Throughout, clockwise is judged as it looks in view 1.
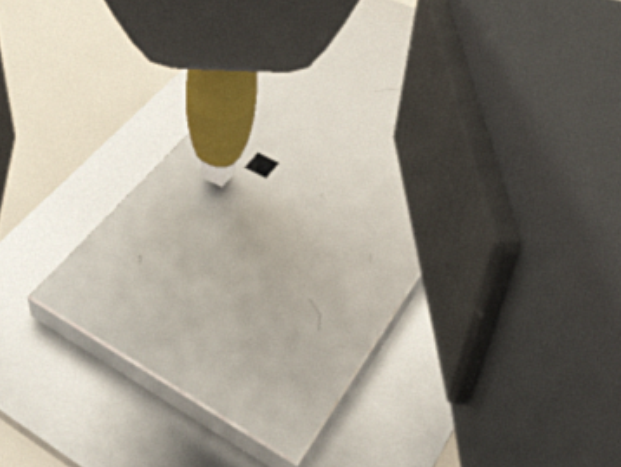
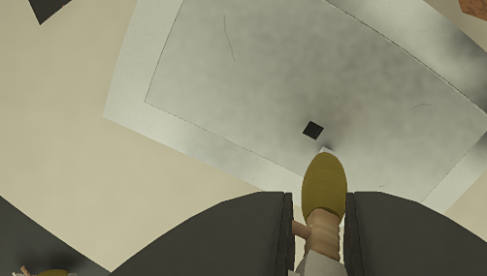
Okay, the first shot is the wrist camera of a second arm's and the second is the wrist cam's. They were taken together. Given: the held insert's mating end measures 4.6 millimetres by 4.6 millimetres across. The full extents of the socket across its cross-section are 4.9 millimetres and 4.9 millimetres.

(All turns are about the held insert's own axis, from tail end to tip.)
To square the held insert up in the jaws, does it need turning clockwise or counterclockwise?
counterclockwise
